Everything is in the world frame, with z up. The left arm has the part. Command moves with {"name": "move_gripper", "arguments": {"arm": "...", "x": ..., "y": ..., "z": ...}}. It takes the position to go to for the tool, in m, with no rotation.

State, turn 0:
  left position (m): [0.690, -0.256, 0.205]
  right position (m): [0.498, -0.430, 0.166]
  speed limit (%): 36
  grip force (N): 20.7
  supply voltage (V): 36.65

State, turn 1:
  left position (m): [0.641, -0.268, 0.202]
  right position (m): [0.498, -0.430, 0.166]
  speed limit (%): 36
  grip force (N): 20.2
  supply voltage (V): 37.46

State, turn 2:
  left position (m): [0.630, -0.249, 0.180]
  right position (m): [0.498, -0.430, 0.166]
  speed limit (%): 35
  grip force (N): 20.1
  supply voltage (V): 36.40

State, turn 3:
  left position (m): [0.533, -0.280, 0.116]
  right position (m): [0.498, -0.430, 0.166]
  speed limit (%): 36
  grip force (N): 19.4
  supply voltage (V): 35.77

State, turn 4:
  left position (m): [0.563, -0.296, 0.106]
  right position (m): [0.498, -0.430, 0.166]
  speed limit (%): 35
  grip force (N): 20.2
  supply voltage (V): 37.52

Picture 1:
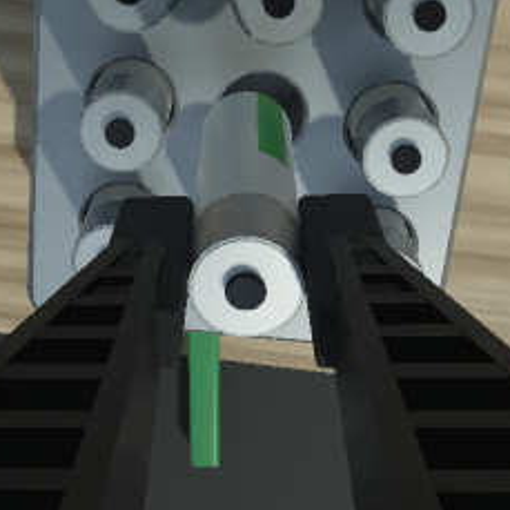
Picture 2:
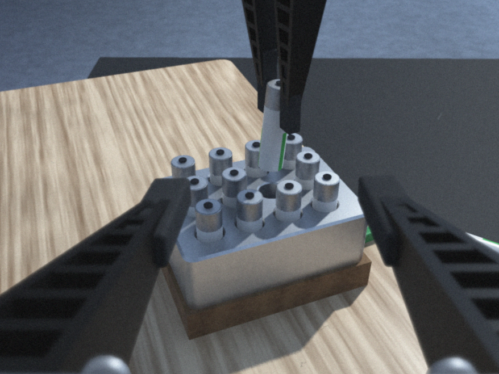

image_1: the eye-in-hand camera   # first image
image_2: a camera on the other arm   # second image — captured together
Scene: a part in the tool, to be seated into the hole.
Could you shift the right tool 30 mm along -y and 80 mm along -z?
{"name": "move_gripper", "arguments": {"arm": "right", "x": 0.498, "y": -0.460, "z": 0.086}}
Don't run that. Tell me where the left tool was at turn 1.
[0.641, -0.268, 0.202]
